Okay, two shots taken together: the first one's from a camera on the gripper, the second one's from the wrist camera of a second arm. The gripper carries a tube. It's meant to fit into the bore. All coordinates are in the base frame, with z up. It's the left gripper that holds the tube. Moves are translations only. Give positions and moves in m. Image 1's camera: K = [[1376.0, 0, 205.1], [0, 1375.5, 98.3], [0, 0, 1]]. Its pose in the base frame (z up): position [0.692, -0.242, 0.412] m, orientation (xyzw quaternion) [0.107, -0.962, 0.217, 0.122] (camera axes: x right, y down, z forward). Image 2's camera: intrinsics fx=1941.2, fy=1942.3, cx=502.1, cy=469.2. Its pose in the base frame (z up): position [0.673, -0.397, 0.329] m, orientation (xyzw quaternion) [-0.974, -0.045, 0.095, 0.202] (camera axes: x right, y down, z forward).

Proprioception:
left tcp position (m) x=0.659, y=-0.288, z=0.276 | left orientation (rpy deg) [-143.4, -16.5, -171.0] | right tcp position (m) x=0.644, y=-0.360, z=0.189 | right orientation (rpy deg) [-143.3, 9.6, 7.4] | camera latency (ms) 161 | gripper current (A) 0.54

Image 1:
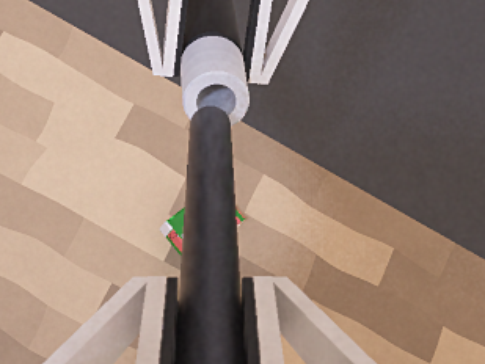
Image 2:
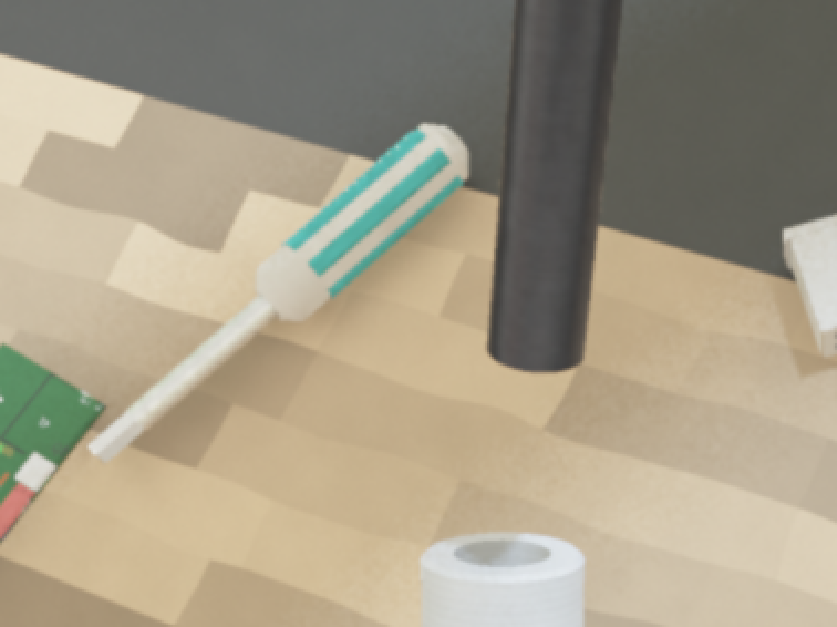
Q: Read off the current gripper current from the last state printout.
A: 0.54 A

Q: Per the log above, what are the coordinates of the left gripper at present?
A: x=0.659, y=-0.288, z=0.276

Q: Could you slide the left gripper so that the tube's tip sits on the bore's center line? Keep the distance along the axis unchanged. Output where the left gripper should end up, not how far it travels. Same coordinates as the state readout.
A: x=0.656, y=-0.286, z=0.274
